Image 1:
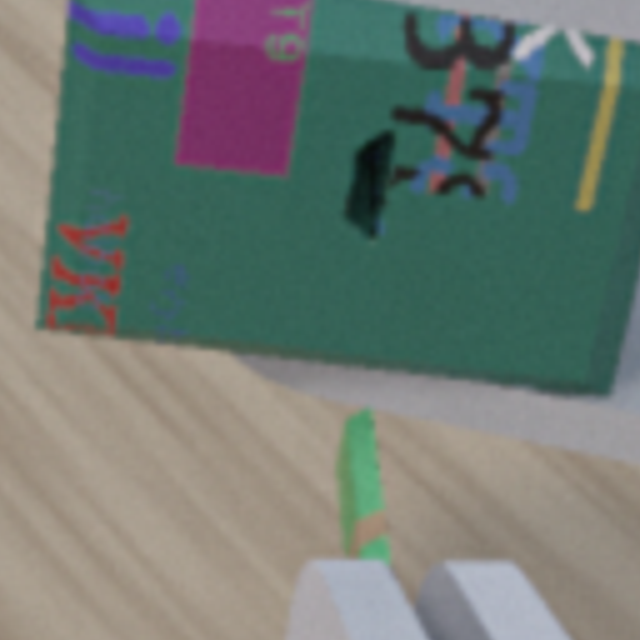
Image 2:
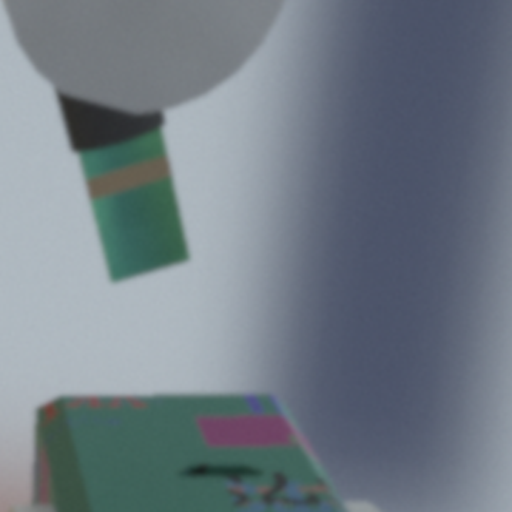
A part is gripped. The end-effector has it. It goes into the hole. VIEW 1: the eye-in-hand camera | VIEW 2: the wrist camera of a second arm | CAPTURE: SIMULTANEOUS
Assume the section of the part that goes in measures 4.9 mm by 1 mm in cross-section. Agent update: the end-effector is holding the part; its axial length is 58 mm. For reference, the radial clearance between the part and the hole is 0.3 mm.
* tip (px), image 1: (351, 442)
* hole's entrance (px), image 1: (369, 186)
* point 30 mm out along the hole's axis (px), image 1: (366, 558)
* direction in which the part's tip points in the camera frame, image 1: [0.02, -0.80, 0.60]
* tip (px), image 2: (149, 269)
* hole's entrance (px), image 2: (218, 469)
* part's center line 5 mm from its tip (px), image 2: (131, 194)
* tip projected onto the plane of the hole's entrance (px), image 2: (135, 471)
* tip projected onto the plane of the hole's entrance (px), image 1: (353, 289)
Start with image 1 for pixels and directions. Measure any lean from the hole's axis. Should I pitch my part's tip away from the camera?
Yes.
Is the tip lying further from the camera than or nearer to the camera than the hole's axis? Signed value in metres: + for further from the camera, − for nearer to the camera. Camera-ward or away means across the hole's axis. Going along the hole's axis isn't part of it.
0.0053
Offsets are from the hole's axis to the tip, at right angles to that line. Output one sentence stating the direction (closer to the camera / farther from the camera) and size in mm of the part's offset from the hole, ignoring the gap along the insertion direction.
The part is 5.3 mm farther from the camera.
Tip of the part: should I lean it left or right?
Right.
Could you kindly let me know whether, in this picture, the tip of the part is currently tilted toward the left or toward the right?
The tip is tilted toward the left.
